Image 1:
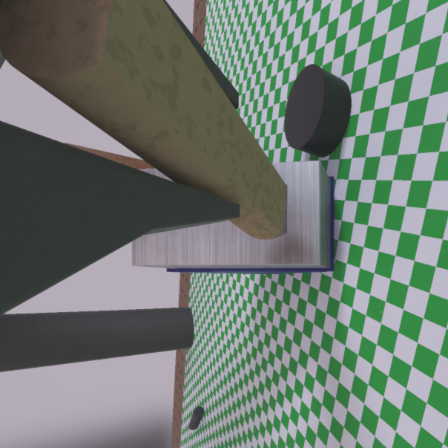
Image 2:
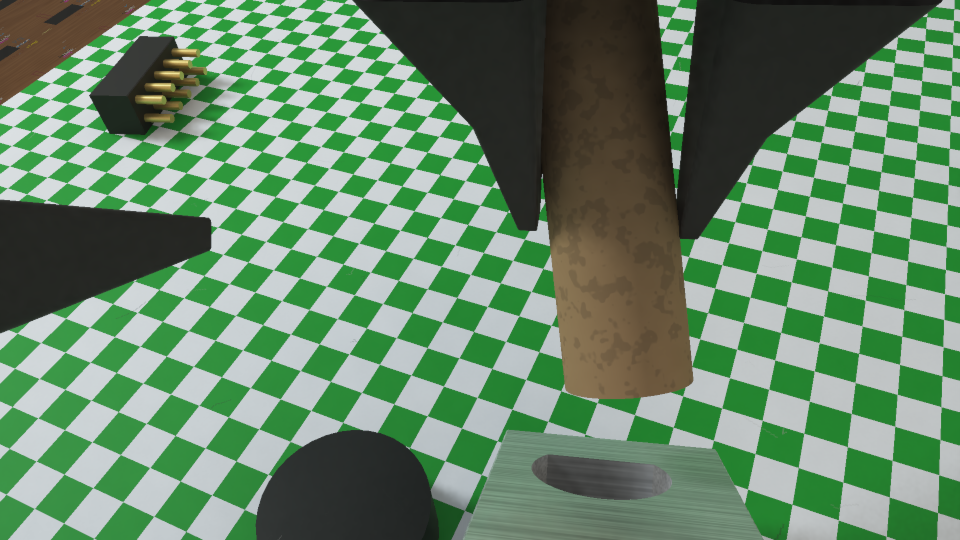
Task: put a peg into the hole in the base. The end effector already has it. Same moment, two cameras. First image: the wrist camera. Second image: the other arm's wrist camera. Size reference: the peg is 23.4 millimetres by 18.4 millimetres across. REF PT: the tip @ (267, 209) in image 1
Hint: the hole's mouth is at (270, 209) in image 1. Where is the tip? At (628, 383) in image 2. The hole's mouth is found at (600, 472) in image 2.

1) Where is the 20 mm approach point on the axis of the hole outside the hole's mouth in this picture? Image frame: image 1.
(248, 195)
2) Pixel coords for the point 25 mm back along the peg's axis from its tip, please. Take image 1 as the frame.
(232, 173)
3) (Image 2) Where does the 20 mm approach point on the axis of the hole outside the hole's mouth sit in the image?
(607, 364)
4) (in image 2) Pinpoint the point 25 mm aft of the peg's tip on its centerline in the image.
(614, 249)
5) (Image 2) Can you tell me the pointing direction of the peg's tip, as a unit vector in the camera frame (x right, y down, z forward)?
[0.11, 0.99, 0.06]
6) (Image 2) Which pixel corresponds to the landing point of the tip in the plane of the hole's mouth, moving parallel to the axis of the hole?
(622, 465)
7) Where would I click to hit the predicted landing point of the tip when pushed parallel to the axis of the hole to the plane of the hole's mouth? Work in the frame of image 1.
(281, 218)
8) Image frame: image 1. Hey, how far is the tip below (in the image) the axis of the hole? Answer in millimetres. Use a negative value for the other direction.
4.1
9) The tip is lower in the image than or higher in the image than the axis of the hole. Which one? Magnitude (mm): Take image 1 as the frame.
4.1 mm lower
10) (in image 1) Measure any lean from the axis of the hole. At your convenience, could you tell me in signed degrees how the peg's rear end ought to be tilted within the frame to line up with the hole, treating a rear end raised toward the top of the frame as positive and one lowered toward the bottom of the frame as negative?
-9°
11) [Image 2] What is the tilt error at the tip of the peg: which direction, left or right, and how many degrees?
Right, 9°
